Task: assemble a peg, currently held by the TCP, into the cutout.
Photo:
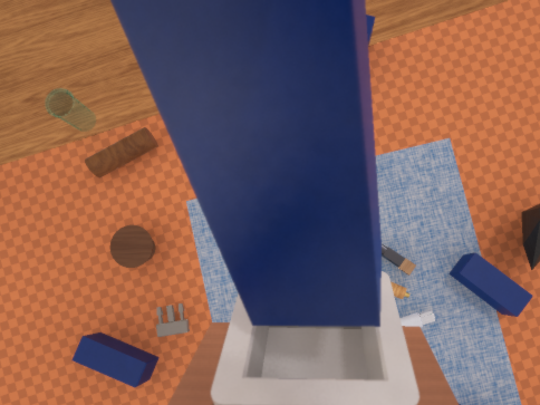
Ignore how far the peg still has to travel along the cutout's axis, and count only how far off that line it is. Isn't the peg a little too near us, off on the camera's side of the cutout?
No
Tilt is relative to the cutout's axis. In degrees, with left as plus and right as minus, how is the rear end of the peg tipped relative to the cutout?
+11°
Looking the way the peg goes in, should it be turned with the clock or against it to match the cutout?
Against it
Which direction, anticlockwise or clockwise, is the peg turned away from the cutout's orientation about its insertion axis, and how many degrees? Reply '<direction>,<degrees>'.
clockwise,9
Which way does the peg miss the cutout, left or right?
right
